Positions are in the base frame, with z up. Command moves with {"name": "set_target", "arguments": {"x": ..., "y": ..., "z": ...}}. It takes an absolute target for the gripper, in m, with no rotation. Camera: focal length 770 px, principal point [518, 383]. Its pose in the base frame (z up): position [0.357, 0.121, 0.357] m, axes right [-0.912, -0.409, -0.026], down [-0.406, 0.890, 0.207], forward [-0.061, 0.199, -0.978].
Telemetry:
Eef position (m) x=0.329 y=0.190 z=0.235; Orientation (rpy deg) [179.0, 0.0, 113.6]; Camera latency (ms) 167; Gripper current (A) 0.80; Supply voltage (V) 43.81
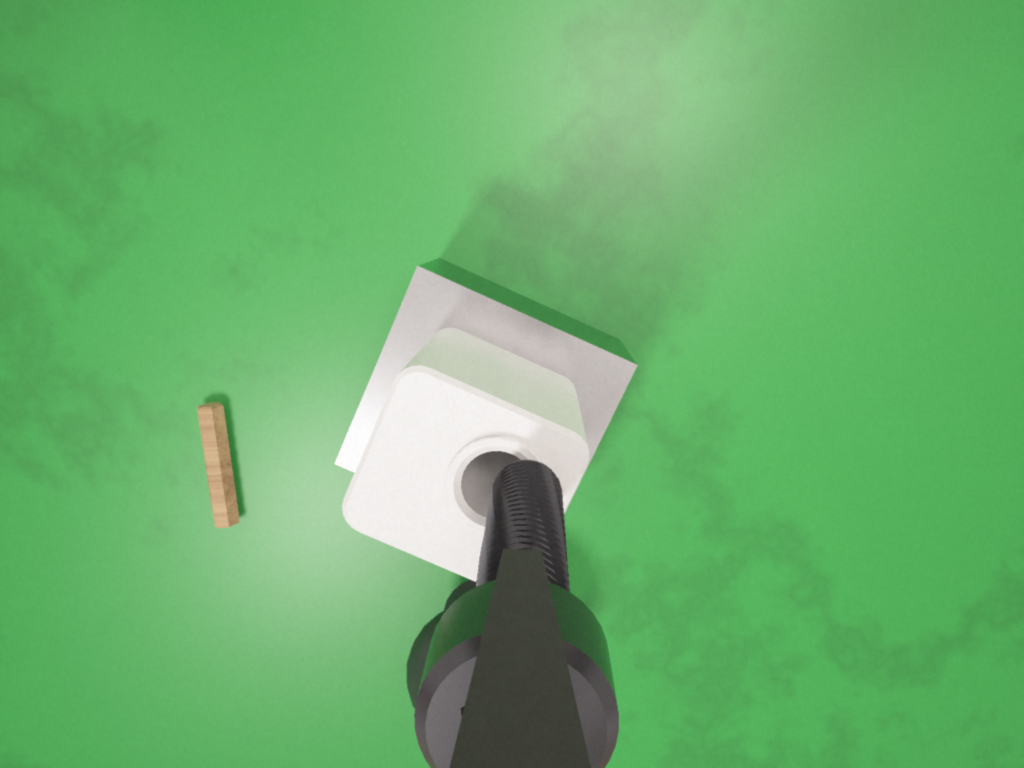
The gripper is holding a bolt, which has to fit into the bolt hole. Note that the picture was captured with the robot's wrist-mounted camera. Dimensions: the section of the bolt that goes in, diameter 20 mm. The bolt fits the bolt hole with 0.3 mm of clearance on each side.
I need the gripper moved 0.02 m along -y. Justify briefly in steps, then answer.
Now at x=0.329 y=0.190 z=0.235
Move by x=0.000 y=-0.020 z=0.000
x: 0.329 + 0.000 = 0.329
y: 0.190 - 0.020 = 0.170
z: 0.235 + 0.000 = 0.235
=> {"name": "set_target", "arguments": {"x": 0.329, "y": 0.170, "z": 0.235}}

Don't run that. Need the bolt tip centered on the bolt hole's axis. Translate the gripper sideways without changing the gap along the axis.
{"name": "set_target", "arguments": {"x": 0.337, "y": 0.193, "z": 0.235}}

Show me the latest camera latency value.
167 ms
